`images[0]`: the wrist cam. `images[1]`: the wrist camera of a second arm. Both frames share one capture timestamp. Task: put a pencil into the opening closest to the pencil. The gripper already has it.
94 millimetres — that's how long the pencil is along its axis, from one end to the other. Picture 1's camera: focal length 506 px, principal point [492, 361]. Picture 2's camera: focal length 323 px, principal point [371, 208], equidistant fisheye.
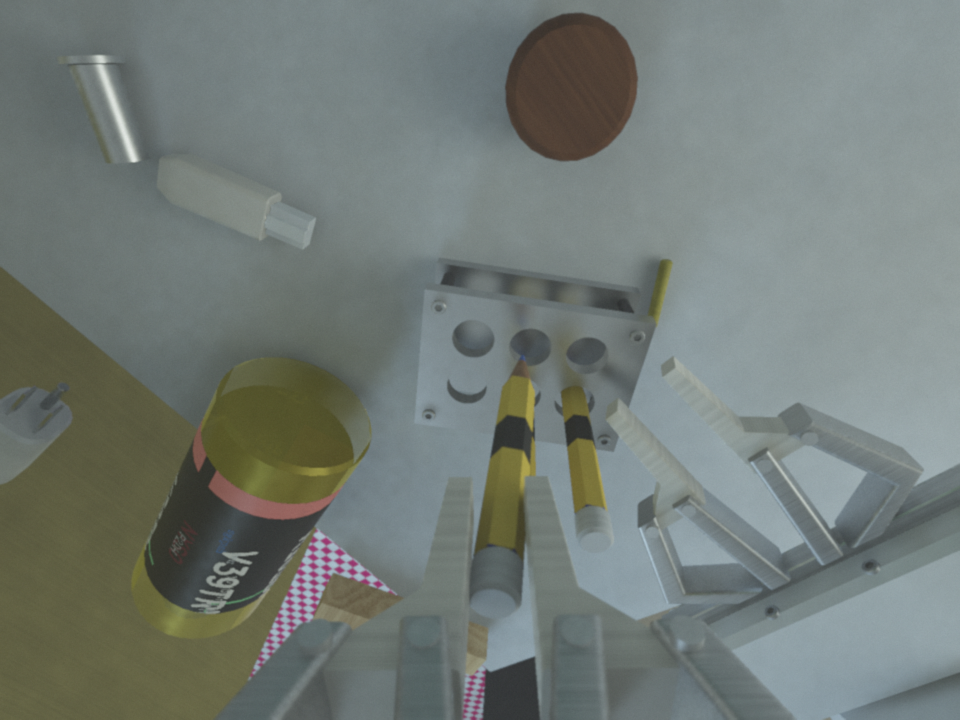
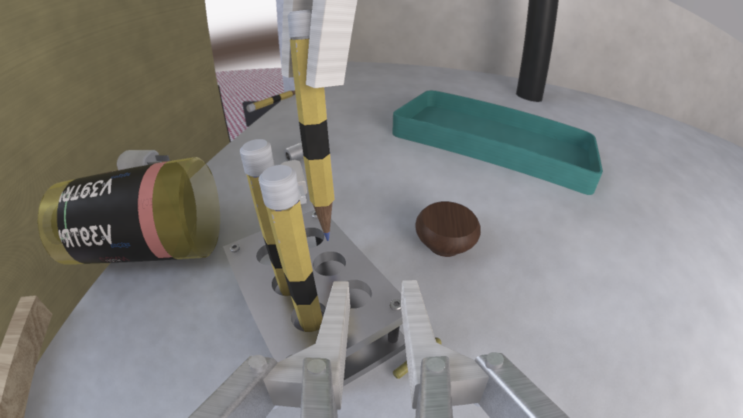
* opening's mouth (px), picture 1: [530, 347]
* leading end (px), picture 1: [522, 356]
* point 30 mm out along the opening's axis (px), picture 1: [531, 393]
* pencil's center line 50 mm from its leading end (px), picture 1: [511, 449]
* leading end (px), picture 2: [327, 240]
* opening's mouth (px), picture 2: [329, 263]
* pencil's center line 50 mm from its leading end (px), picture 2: [314, 133]
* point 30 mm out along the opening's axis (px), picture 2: [322, 211]
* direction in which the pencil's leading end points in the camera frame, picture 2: [0.03, 0.82, 0.58]
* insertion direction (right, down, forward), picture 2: [0.00, 0.79, 0.62]
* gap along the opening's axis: 10.9 mm
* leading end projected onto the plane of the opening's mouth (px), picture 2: [330, 257]
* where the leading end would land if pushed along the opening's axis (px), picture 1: [522, 341]
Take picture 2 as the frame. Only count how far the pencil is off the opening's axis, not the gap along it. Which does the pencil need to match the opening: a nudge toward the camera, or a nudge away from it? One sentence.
It needs a nudge toward the camera.
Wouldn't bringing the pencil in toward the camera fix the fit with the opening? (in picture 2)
Yes
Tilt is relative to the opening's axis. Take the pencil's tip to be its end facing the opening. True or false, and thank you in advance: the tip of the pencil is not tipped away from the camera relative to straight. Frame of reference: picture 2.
True
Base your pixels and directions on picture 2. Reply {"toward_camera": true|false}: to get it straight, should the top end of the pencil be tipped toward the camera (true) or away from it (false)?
{"toward_camera": true}
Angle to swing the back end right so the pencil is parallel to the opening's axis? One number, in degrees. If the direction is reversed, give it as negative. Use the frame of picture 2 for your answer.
1
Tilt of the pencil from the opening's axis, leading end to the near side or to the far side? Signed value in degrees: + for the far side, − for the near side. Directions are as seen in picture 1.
1
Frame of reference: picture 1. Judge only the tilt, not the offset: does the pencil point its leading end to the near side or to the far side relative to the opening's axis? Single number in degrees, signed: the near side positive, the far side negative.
-1
